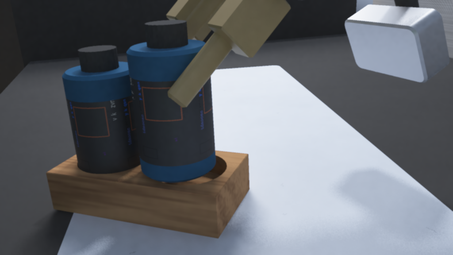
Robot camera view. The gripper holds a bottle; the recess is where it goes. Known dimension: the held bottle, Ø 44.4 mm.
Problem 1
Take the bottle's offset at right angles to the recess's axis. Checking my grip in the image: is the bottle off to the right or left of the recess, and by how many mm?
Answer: Left, 6.1 mm
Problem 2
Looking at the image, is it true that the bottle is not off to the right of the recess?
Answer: Yes
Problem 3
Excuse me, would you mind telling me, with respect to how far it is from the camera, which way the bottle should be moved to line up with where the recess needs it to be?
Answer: Farther from the camera
